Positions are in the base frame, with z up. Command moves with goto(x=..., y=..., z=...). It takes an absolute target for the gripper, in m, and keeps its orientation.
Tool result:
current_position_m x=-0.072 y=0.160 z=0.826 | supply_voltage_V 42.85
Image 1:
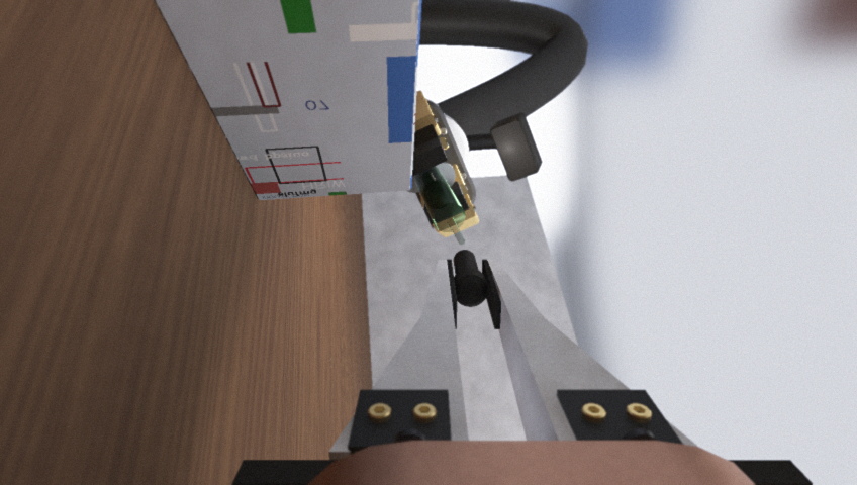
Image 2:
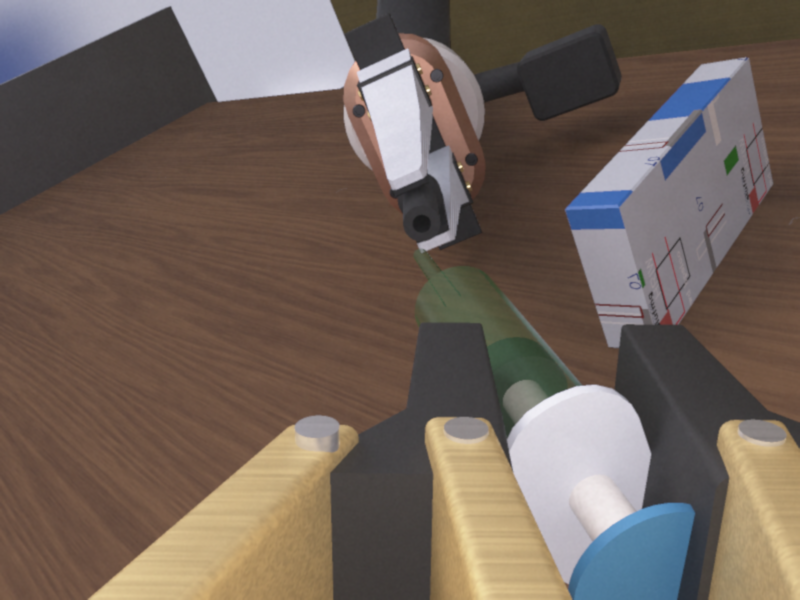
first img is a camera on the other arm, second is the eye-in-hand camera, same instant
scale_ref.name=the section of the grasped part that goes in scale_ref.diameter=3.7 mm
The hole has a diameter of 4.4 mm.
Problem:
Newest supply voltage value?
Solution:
42.85 V
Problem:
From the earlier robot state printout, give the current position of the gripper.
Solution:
x=-0.072 y=0.160 z=0.826
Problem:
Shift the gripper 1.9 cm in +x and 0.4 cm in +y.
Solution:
goto(x=-0.053, y=0.164, z=0.826)
